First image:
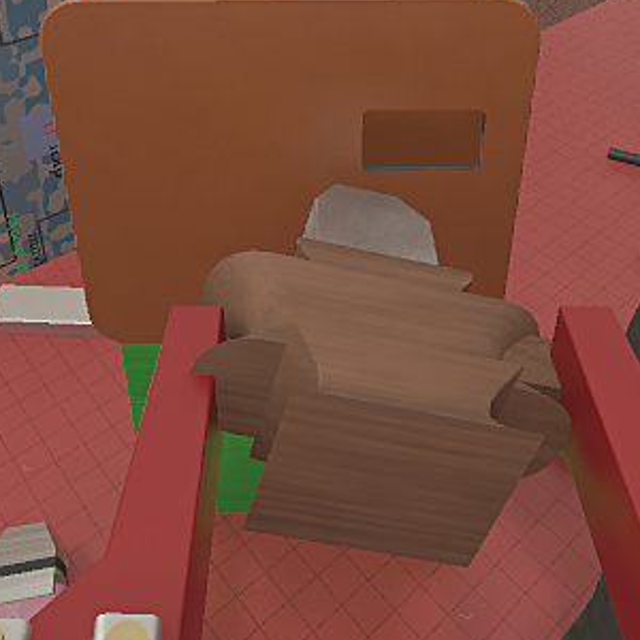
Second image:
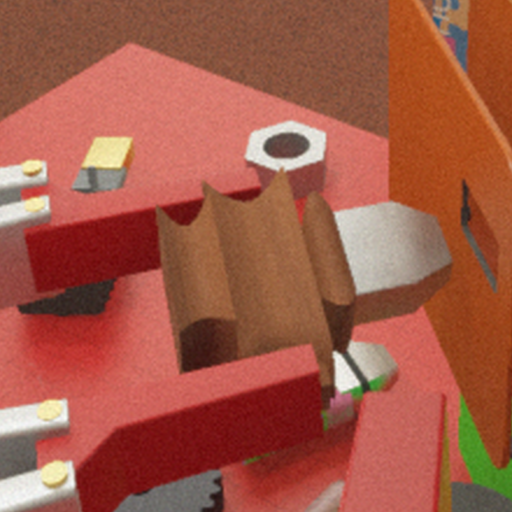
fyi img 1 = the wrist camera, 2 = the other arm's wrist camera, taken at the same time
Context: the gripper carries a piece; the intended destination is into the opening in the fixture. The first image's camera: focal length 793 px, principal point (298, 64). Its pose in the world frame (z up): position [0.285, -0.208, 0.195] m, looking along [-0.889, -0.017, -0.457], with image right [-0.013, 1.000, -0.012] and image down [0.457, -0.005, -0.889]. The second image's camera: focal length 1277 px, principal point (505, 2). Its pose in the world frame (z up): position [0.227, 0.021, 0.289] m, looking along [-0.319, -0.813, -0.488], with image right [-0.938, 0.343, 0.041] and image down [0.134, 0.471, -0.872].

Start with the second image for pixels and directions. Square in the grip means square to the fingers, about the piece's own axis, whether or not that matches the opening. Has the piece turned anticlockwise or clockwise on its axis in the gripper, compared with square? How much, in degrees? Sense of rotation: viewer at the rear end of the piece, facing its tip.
clockwise, 15°
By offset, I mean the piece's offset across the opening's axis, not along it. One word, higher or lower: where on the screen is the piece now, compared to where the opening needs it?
lower
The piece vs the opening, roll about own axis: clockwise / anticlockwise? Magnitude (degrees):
clockwise, 15°
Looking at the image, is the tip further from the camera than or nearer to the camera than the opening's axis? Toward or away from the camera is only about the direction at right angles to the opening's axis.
further
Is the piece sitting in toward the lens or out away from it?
out
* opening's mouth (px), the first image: (422, 141)
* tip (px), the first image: (361, 204)
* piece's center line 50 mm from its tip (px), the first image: (380, 411)
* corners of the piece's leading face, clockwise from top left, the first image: (335, 183), (397, 196), (386, 225), (325, 212)
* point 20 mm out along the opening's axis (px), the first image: (436, 201)
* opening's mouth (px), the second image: (479, 234)
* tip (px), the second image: (443, 248)
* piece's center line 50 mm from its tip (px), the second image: (225, 293)
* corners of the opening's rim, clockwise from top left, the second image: (462, 175), (499, 243), (496, 296), (460, 226)
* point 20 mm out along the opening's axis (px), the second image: (391, 252)
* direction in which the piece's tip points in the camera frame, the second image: [0.94, -0.13, 0.32]
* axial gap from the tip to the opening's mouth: 0.0042 m
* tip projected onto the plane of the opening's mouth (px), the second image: (460, 244)
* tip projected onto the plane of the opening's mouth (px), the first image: (360, 192)
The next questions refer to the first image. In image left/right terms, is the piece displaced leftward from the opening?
Yes
